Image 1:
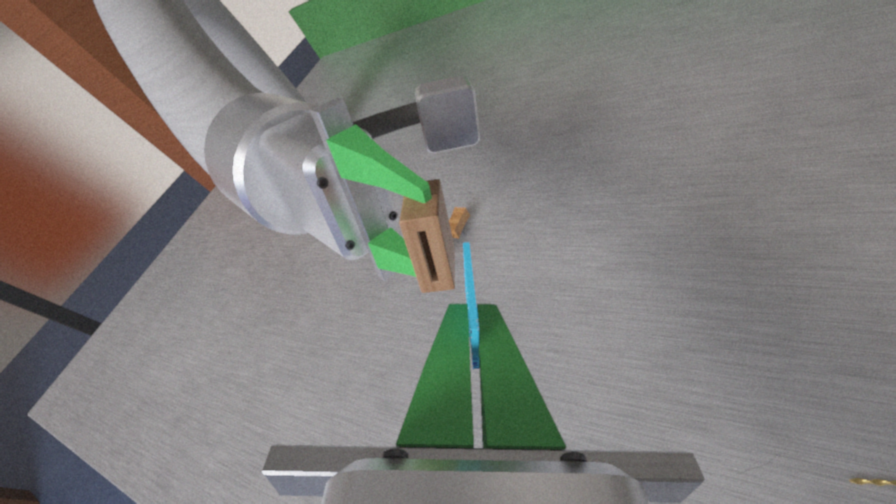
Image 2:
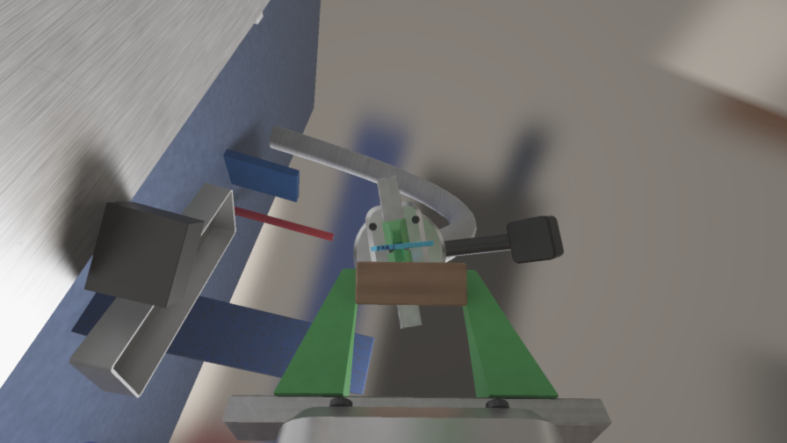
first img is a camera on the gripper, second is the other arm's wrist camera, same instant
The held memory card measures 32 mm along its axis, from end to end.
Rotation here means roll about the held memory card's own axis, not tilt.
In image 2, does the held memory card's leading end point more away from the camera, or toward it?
toward
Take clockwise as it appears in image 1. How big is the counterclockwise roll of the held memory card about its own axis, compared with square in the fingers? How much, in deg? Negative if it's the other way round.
3.6
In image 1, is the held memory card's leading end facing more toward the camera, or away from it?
away
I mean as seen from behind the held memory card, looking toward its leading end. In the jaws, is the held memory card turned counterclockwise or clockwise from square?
counterclockwise
